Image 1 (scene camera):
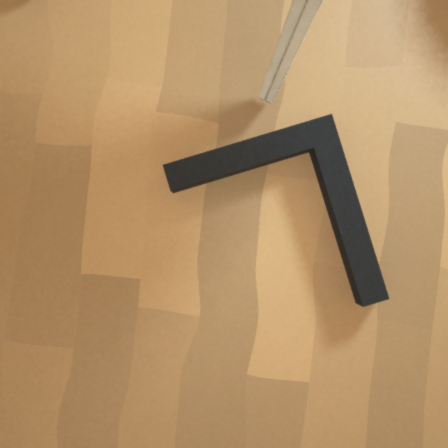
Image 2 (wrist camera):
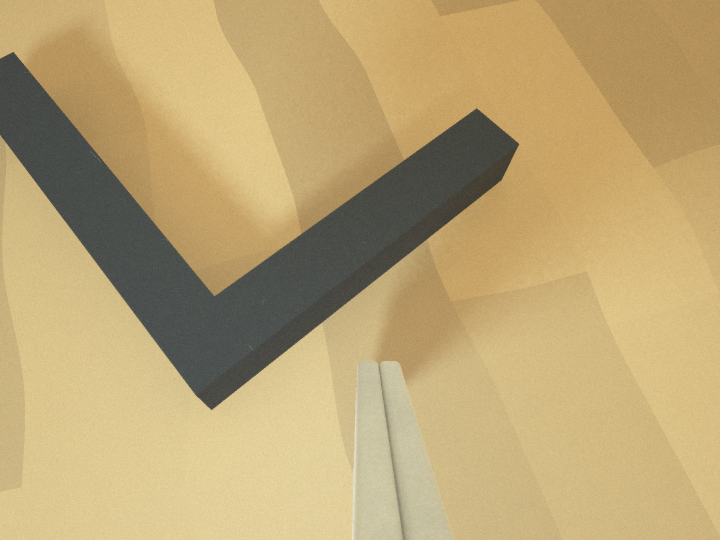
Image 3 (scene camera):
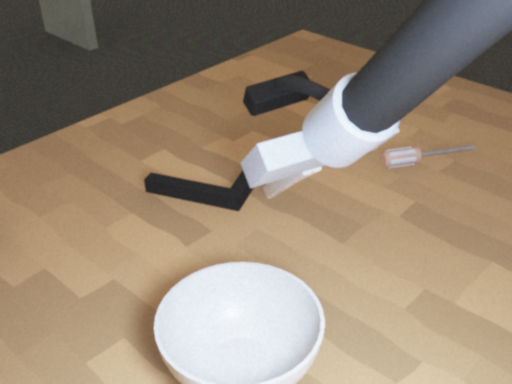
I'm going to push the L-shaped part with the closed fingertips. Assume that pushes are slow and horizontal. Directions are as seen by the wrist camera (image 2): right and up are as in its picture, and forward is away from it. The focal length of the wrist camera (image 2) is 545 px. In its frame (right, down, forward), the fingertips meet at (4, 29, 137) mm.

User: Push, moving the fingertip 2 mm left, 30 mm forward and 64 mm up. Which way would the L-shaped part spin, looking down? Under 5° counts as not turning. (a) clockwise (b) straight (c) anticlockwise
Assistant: c

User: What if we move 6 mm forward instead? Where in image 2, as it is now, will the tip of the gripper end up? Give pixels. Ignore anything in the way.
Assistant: (376, 380)

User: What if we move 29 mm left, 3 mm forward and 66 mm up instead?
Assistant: (263, 127)
